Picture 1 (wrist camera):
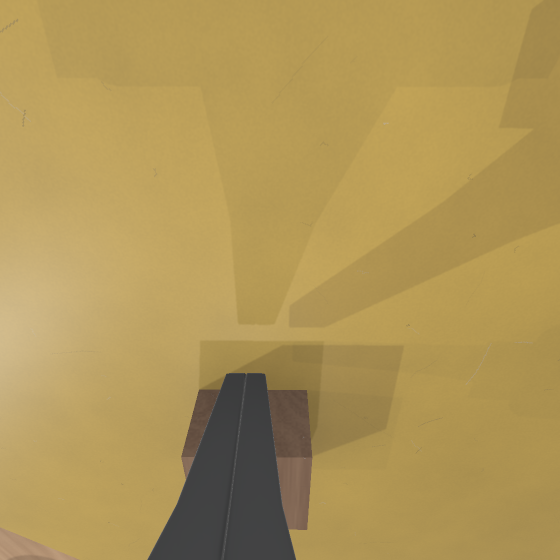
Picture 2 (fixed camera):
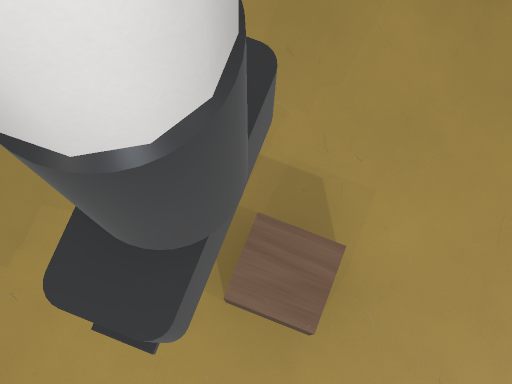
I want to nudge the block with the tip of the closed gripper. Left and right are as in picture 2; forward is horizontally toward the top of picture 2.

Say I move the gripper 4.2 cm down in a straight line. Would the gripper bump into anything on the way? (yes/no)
yes
